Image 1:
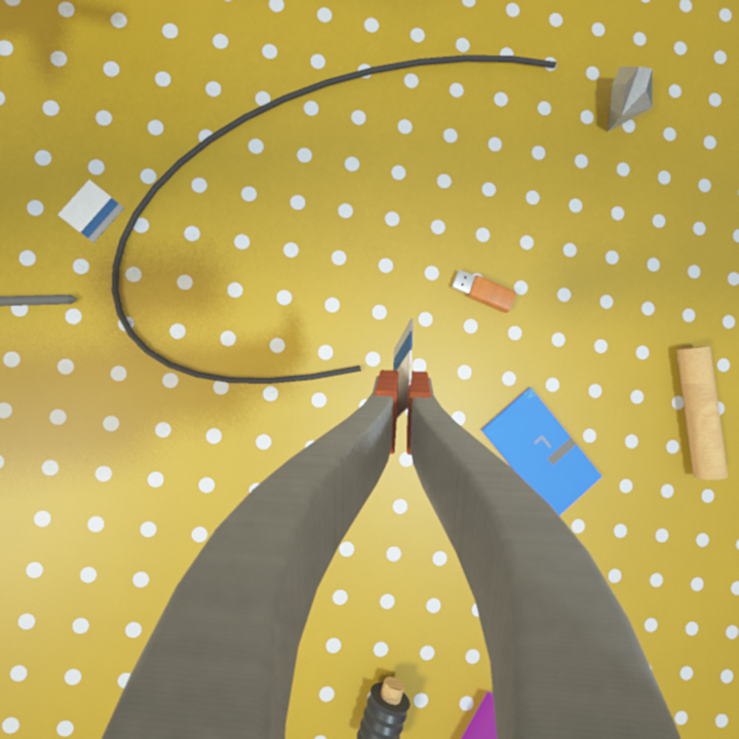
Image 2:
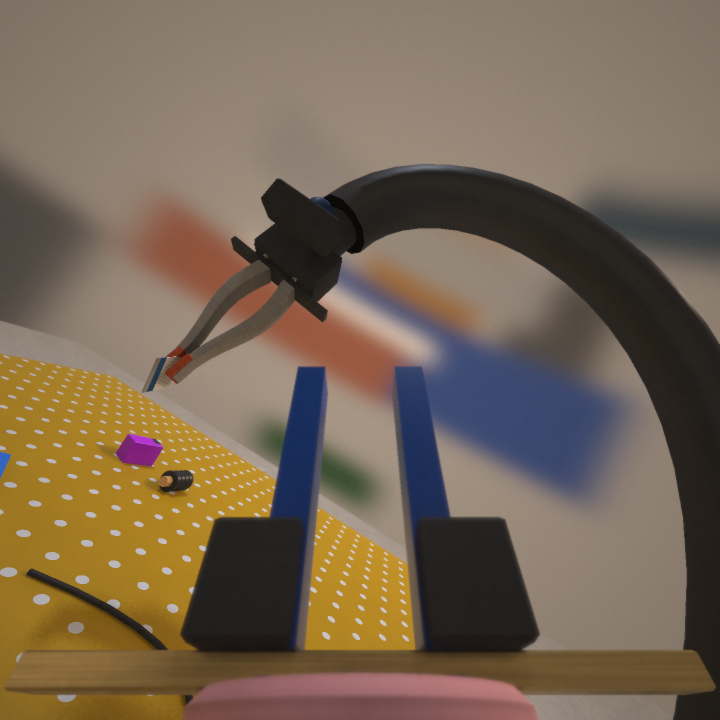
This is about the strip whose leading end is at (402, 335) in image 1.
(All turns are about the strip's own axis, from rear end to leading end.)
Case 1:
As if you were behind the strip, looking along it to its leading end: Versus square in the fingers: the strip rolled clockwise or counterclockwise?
Clockwise

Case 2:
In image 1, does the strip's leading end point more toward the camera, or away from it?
Away

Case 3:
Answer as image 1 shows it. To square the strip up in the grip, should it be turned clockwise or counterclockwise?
Counterclockwise
